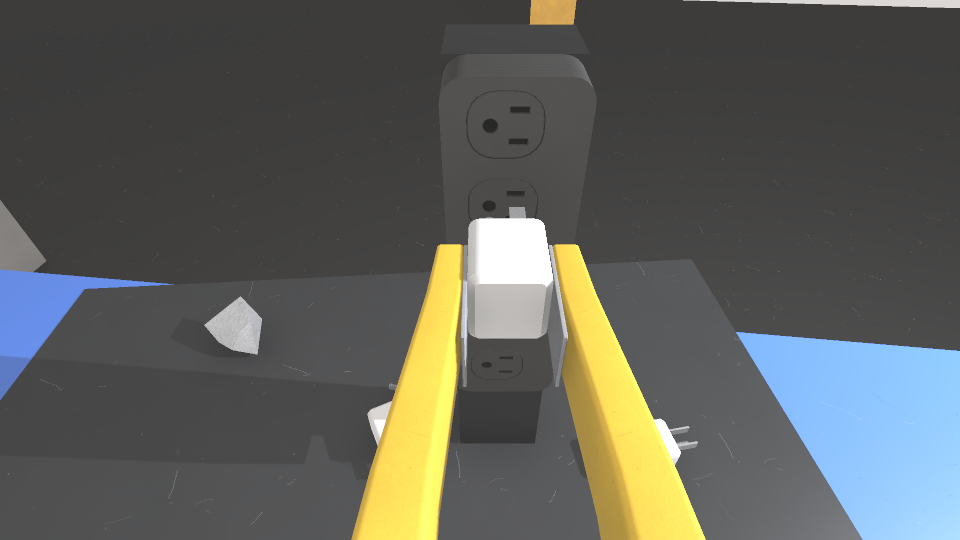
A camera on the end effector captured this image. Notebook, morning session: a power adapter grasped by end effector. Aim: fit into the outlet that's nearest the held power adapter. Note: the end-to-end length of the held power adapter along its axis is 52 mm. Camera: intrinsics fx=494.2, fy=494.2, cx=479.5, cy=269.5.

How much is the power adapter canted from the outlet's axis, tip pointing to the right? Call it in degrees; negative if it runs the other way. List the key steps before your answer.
Tip at (503, 220)
50 mm back along its center line: (508, 308)
If it were straight, that would be at (508, 308)
The difference has a component of 0.0 px to the right
At about 2.98 px/mm, that's 0.0 / 2.98 = 0.0 mm
Its tail end leans asin(0.0 / 50) = 0° that way
=> 0

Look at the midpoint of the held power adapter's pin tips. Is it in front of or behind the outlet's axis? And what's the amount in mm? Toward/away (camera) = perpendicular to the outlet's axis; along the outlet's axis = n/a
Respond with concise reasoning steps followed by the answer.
Tip at (503, 220), outlet at (502, 206)
Gap along the axis ≈ 9.9 mm
Pushed straight in, it lands at (502, 207)
Its miss has a component of 0.5 px away from the viewer
Scale that way ≈ 1.95 px/mm
Offset = 0.5 / 1.95 = 0.3 mm
=> behind, 0.3 mm

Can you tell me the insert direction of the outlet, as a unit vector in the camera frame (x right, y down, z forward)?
[0.00, -0.66, 0.75]

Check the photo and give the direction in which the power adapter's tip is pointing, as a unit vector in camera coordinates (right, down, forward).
[0.00, -0.66, 0.75]
